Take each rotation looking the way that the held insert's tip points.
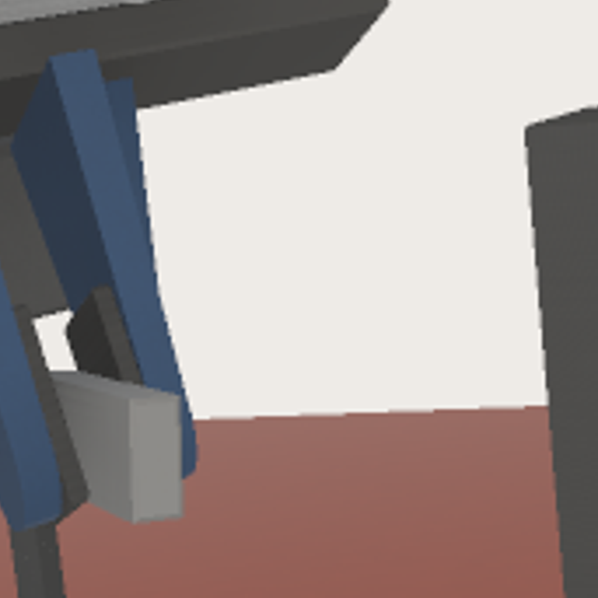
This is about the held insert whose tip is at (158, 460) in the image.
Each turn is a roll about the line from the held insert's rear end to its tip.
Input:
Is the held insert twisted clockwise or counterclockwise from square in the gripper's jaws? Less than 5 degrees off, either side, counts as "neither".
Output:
Counterclockwise
